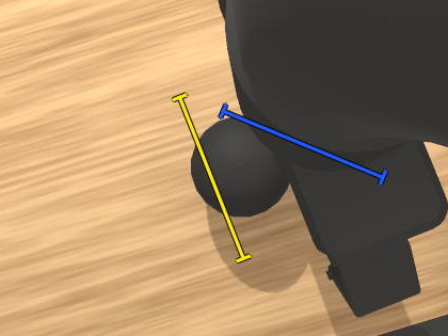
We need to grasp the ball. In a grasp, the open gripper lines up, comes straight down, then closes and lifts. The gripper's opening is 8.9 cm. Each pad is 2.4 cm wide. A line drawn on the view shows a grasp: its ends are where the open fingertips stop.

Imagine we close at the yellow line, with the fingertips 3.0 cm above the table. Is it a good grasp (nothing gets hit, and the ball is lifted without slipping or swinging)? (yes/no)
yes
